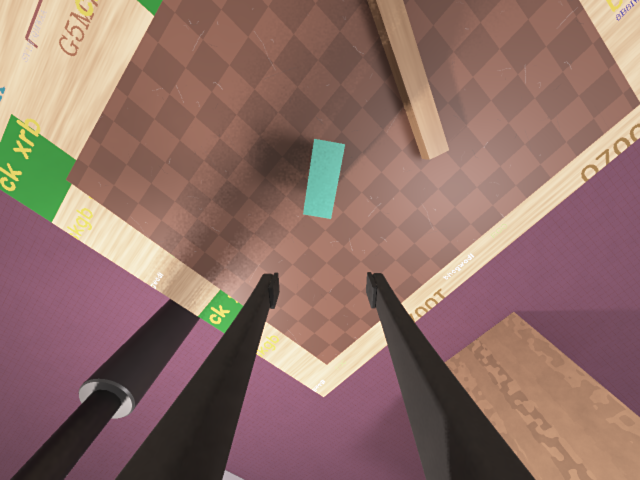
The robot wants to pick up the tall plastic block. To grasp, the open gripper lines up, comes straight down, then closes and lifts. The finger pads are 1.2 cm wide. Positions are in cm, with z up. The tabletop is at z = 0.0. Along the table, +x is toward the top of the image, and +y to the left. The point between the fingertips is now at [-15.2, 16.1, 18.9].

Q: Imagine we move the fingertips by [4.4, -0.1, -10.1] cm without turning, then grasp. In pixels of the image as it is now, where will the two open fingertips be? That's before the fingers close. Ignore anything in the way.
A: [295, 180] and [350, 180]

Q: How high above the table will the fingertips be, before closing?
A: 8.8 cm

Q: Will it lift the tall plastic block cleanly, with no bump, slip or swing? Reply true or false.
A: true
